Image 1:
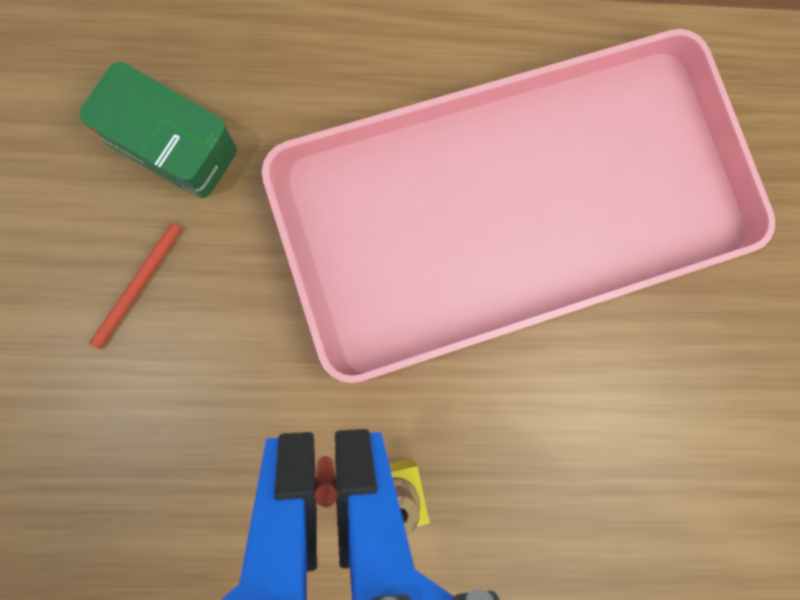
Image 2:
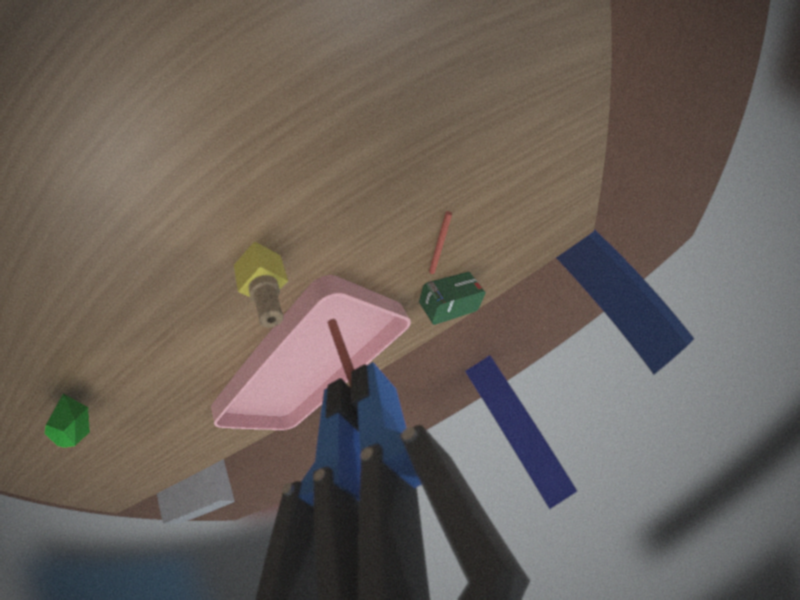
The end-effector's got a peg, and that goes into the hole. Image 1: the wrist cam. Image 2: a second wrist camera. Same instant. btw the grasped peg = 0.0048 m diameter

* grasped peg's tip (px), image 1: (325, 464)
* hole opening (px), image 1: (400, 516)
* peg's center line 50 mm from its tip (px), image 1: (326, 492)
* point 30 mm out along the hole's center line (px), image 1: (407, 541)
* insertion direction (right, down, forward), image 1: [-0.07, 0.12, 0.99]
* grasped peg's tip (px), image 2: (331, 321)
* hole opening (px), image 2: (271, 319)
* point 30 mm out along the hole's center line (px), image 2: (286, 371)
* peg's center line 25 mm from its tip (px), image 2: (347, 364)
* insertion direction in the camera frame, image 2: [-0.42, -0.72, 0.55]
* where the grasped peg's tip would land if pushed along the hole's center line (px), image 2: (326, 309)
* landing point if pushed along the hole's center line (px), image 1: (326, 460)

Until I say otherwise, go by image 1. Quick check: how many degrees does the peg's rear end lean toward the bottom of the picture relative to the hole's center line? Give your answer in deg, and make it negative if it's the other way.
-1

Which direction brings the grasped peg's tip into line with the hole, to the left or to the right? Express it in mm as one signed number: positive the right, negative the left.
23.0

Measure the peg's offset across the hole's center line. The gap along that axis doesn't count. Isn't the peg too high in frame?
Yes

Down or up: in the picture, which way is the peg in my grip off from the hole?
up

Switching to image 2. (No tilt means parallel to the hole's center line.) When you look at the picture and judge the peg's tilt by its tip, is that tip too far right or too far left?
The tip is too far right.

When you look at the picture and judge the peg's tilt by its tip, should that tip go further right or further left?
The tip should go further left.
